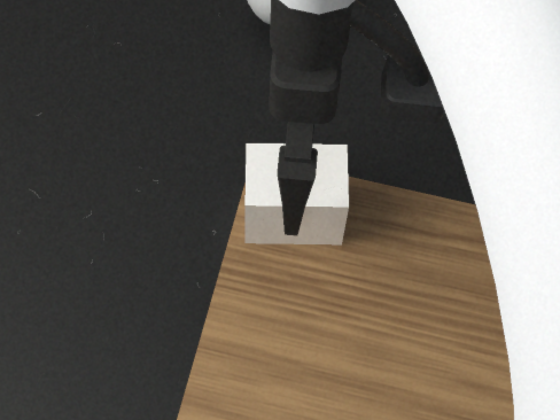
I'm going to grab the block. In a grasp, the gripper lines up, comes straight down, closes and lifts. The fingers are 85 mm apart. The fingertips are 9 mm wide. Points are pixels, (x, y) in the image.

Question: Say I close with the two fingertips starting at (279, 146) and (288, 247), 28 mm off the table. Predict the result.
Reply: It's held firmly, and lifts cleanly.
